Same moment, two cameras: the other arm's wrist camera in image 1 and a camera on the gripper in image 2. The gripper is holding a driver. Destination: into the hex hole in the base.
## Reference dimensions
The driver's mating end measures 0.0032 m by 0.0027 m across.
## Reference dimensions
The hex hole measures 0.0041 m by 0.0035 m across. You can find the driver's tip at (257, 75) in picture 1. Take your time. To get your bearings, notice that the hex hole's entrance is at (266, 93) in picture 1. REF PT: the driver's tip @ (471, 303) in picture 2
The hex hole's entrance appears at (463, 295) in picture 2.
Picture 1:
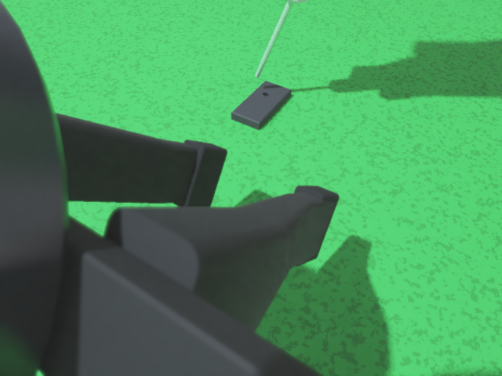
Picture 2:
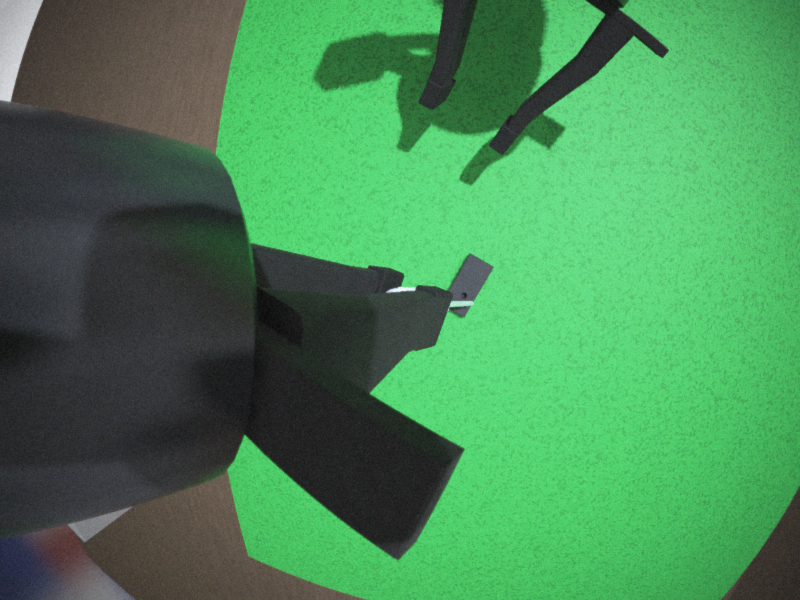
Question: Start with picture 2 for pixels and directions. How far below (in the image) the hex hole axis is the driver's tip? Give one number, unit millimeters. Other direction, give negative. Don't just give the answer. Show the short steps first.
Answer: Tip at (471, 303), hex hole at (463, 295)
Gap along the axis ≈ 9.8 mm
Pushed straight in, it lands at (472, 300)
Its miss has a component of 4.7 px toward the bottom of the picture
Scale that way ≈ 1.49 px/mm
Offset = 4.7 / 1.49 = 3.2 mm
=> 3.2
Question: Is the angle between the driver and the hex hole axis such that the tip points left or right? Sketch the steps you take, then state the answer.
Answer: Tip at (471, 303)
30 mm back along its center line: (454, 304)
If it were straight, that would be at (469, 312)
The difference has a component of 15.6 px left
At about 1.78 px/mm, that's 15.6 / 1.78 = 8.8 mm
Its back end leans asin(8.8 / 30) = 17° that way, so its tip points right
=> Right
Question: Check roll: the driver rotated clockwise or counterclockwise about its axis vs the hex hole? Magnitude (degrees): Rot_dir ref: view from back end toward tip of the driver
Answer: Unclear from this view: probably between 33° clockwise and 17° counterclockwise. A closer look or another angle would help.
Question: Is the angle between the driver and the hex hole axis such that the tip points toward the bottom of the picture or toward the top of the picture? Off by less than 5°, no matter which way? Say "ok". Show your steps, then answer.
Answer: Tip at (471, 303)
30 mm back along its center line: (454, 304)
If it were straight, that would be at (469, 312)
The difference has a component of 7.6 px toward the top of the picture
At about 1.76 px/mm, that's 7.6 / 1.76 = 4.3 mm
Its back end leans asin(4.3 / 30) = 8° that way, so its tip points toward the bottom of the picture
=> Down
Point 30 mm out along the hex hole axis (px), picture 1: (269, 46)
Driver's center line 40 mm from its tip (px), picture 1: (283, 17)
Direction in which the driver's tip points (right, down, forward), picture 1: [-0.32, 0.53, 0.78]
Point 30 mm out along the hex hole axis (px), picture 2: (460, 303)
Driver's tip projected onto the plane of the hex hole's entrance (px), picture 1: (256, 90)
